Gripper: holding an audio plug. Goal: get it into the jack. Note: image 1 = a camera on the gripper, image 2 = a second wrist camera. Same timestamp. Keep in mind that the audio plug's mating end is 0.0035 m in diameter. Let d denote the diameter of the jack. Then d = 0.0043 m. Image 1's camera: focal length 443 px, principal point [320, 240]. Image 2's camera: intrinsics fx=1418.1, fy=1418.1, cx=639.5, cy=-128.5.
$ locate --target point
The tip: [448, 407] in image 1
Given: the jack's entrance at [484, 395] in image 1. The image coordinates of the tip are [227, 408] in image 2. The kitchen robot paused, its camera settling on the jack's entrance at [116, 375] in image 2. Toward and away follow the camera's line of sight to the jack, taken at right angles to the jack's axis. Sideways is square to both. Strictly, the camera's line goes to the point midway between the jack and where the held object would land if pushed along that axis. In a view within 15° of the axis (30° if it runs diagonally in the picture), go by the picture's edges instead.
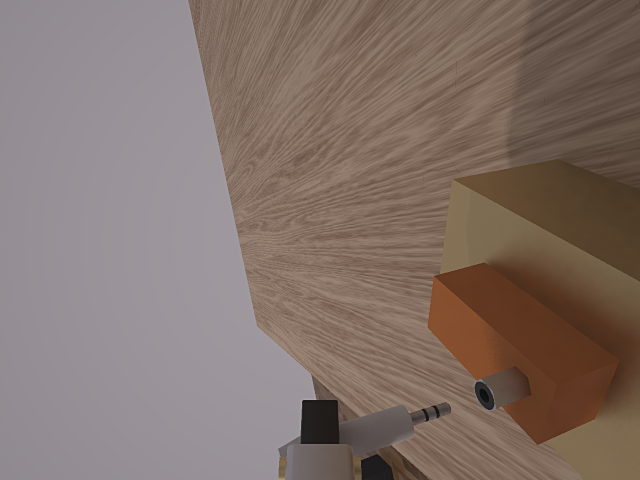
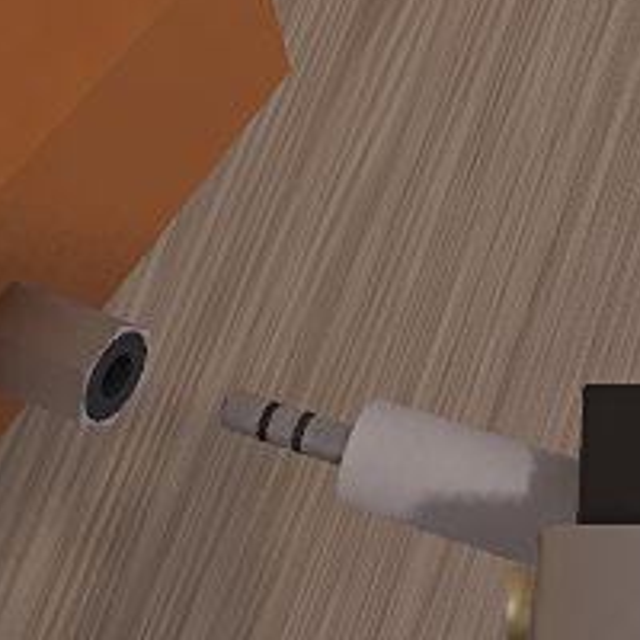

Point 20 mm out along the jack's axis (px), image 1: [427, 417]
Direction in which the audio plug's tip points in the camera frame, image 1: [0.95, -0.18, 0.26]
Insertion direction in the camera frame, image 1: [0.93, -0.20, 0.31]
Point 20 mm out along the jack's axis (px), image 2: [297, 448]
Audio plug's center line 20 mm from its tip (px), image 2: [424, 470]
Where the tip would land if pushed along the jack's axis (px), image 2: [120, 365]
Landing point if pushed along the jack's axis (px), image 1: [482, 394]
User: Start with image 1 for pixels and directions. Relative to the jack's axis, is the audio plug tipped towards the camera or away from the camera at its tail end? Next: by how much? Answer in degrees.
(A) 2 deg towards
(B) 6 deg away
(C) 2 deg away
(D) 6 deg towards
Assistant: C
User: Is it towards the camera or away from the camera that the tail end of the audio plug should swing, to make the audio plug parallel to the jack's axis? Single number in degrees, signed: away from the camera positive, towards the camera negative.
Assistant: -2
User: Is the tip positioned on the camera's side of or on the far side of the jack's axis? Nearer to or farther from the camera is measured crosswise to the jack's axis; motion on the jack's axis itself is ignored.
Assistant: Far side
